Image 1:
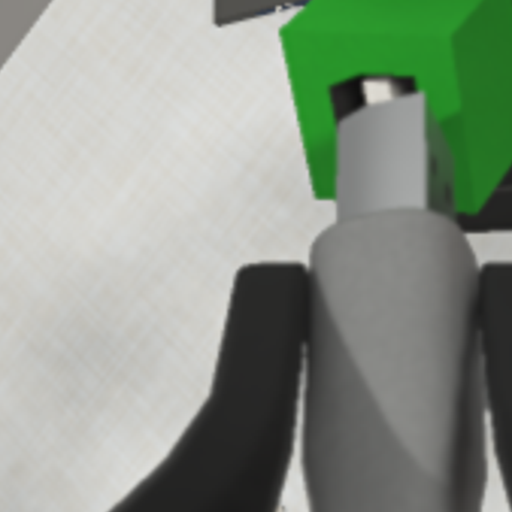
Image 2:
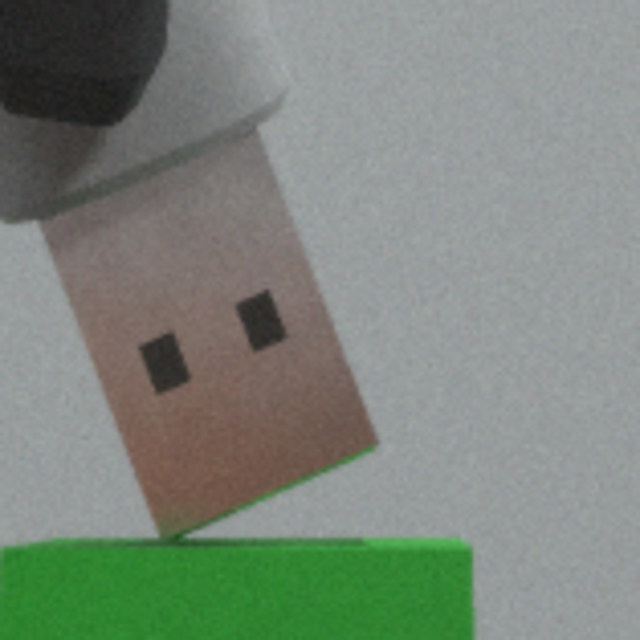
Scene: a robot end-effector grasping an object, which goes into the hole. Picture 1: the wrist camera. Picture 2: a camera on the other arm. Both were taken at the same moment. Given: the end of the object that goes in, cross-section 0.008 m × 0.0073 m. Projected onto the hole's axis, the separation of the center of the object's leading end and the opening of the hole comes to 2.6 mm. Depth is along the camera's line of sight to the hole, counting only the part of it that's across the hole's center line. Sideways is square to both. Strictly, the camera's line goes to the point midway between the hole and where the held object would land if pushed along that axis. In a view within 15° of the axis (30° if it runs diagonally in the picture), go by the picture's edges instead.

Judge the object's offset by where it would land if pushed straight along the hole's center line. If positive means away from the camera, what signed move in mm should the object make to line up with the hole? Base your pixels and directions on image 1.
+2.4 mm
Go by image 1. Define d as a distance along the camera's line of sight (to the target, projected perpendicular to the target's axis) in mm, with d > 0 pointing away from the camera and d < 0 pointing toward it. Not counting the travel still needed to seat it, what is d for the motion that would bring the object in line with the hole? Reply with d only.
2.4
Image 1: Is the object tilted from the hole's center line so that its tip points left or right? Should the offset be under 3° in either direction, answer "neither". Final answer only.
left
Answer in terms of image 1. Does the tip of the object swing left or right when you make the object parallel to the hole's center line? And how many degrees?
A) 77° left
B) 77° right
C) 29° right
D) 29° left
C
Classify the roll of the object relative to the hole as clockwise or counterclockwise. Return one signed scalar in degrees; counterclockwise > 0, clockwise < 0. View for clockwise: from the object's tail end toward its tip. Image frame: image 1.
5
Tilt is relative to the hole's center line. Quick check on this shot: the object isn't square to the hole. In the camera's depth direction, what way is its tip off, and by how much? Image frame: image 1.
Toward the camera, 2°
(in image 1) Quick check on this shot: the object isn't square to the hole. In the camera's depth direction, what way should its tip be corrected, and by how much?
Away from the camera, 2°
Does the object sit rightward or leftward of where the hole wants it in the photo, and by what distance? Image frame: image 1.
Rightward, 1.5 mm
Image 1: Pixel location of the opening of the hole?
(378, 122)
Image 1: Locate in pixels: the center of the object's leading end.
(394, 132)
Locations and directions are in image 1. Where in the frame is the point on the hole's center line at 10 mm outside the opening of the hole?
(323, 184)
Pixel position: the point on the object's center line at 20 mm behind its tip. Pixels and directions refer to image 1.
(394, 347)
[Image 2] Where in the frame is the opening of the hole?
(249, 542)
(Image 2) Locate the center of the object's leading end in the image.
(264, 465)
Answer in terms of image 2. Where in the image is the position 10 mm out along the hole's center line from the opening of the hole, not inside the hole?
(256, 257)
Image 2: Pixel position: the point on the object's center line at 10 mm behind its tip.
(163, 203)
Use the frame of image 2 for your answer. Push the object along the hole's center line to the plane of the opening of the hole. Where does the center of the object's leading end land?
(263, 544)
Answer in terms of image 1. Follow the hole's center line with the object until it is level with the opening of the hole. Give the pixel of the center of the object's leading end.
(407, 117)
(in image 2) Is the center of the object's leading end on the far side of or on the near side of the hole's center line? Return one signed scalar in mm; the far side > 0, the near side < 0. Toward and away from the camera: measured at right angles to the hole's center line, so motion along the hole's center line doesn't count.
-2.8
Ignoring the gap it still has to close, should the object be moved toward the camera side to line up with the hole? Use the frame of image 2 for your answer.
No
